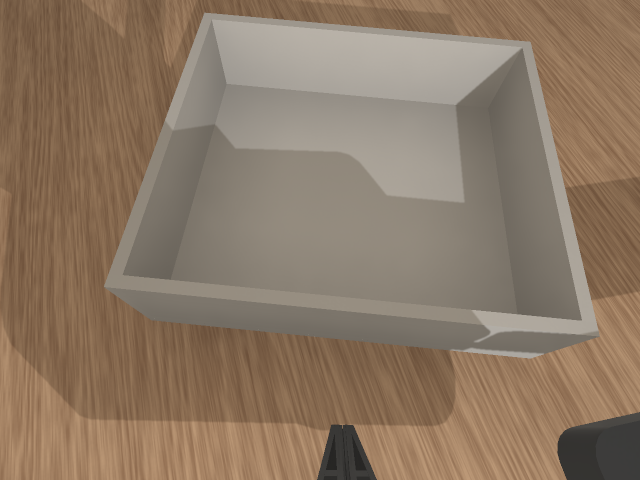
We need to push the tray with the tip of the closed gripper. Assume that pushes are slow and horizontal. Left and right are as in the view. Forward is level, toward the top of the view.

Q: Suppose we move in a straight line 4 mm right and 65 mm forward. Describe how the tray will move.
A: It slides along with almost no turn.
